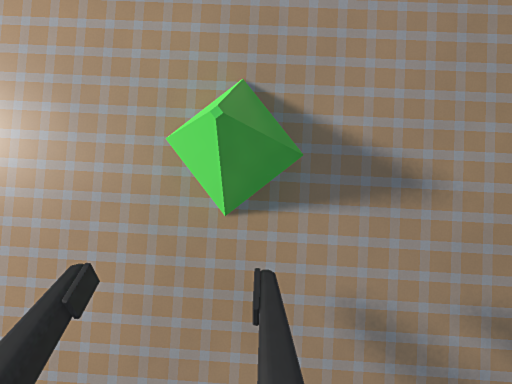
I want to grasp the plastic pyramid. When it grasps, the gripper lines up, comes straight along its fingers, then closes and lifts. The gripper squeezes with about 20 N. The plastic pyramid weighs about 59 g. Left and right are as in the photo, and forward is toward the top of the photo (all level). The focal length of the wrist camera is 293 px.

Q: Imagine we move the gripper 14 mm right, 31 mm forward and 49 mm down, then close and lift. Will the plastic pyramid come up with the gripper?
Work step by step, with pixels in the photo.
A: Open fingertips: (177, 190) and (284, 193)
Their height above the table: 11 mm
Way in: clear.
The fingers overlap it by 7 mm from their tips.
They meet a corner or a slope.
That's too steep for friction to hold.
Answer: No

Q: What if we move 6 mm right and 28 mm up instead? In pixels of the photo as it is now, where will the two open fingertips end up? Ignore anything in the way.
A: (55, 296) and (273, 304)

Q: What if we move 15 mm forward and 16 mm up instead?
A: (65, 233) and (252, 239)

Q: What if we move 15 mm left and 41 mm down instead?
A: (114, 252) and (226, 255)

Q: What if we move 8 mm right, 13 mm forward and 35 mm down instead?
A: (155, 226) and (273, 229)

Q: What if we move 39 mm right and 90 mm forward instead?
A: (209, 17) and (364, 18)

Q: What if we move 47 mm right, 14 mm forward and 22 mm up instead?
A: (221, 239) and (428, 245)
